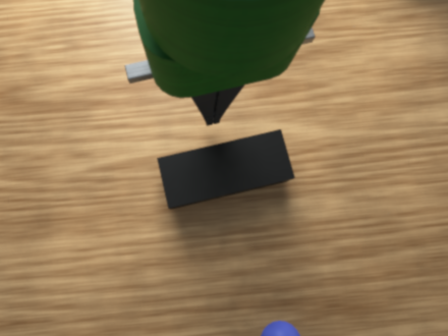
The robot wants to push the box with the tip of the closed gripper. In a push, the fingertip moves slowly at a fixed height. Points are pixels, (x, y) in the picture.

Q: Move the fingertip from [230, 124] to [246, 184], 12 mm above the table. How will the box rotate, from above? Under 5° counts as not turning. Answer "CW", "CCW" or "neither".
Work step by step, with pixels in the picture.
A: In the picture, it goes mostly down.
The center of mass is at [224, 170].
The push's line passes right of the center of mass.
Pushing down, right of the center of mass, turns it clockwise.
Answer: CW
